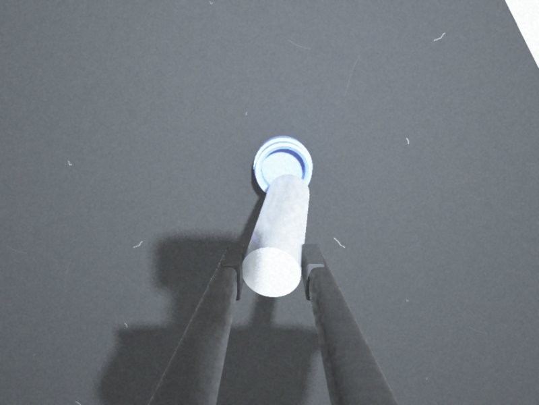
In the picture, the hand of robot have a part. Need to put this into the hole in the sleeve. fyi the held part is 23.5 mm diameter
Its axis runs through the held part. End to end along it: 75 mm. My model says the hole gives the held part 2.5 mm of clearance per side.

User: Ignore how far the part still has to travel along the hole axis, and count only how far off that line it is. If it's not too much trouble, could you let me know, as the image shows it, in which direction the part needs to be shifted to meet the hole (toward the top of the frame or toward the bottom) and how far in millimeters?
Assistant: Toward the top of the frame, 7.8 mm

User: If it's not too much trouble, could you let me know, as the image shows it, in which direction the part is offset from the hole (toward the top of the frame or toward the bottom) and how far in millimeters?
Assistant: Toward the bottom of the frame, 7.8 mm

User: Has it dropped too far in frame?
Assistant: Yes

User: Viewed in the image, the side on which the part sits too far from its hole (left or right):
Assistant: Right

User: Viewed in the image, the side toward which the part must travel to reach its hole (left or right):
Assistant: Left

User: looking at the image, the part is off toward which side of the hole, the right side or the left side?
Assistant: the right side

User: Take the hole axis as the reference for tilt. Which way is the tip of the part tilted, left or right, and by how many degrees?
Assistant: Right, 7 degrees

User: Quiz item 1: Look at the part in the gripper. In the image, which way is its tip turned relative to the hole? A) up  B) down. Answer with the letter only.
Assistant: A

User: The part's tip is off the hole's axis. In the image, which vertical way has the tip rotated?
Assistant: Up

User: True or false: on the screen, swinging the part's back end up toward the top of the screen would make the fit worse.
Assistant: False
